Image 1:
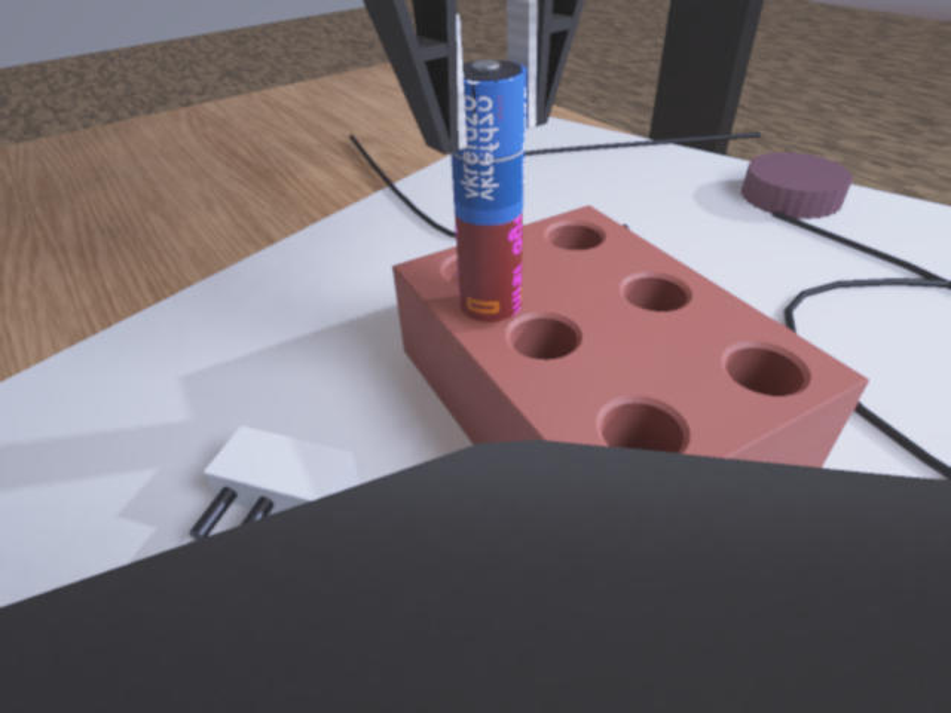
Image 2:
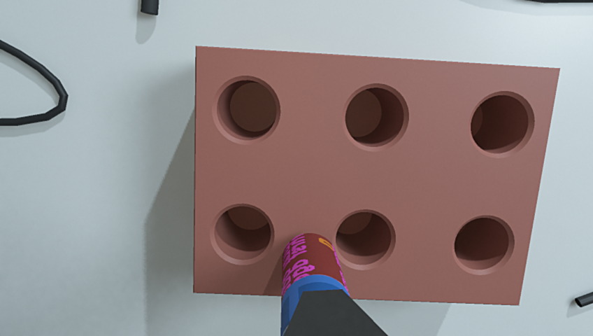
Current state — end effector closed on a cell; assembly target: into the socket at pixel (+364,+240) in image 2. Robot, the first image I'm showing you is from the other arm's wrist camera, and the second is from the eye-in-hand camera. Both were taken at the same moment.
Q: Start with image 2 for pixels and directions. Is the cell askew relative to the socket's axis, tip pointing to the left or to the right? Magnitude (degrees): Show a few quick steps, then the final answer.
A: Tip at (309, 258)
10 mm back along its center line: (311, 271)
If it were straight, that would be at (311, 271)
The difference has a component of 0.0 px to the left
At about 3.21 px/mm, that's 0.0 / 3.21 = 0.0 mm
Its back end leans asin(0.0 / 10) = 0° that way
=> 0°
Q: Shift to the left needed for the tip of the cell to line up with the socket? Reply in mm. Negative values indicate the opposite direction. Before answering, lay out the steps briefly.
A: Tip at (309, 258), socket at (364, 240)
Gap along the axis ≈ 1.8 mm
Pushed straight in, it lands at (309, 256)
Its miss has a component of 57.4 px to the left
Scale that way ≈ 2.94 px/mm
Offset = 57.4 / 2.94 = 19.5 mm
=> -19.5
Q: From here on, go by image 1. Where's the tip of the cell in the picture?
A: (490, 304)
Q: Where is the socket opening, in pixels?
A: (543, 334)
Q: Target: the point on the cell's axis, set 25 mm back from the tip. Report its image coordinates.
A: (488, 228)
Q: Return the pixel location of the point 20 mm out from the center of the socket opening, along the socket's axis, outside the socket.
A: (546, 274)
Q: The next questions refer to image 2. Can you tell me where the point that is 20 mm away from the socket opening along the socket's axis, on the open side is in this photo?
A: (377, 265)
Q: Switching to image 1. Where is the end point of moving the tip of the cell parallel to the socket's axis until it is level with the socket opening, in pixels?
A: (490, 309)
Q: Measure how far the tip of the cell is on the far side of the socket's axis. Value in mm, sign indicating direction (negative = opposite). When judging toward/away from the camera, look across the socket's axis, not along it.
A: 11.8
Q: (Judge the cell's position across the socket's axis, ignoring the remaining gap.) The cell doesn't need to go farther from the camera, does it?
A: No, it doesn't.
